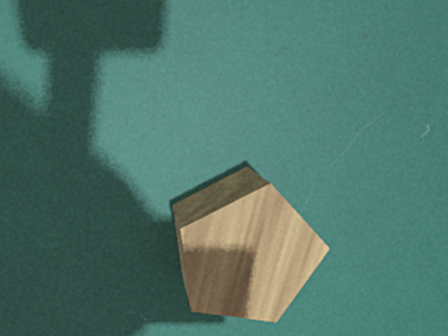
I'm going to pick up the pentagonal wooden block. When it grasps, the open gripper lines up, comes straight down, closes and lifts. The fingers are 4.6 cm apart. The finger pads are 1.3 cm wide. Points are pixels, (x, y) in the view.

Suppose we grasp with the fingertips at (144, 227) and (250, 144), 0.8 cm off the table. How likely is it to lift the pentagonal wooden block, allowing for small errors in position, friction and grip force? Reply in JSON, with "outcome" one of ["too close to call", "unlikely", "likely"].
{"outcome": "too close to call"}
